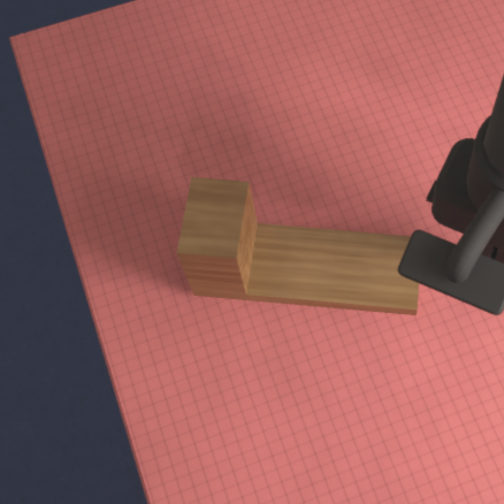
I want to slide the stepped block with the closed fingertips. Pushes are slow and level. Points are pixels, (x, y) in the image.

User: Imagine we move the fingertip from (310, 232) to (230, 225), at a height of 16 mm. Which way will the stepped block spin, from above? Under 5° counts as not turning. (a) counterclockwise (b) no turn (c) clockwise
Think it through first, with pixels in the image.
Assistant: In the image, it goes mostly left.
The center of mass is at (258, 249). Projected to the push's height, it's at (260, 256).
The push's line passes above the center of mass.
Pushing left, above the center of mass, turns it counterclockwise.
Answer: a
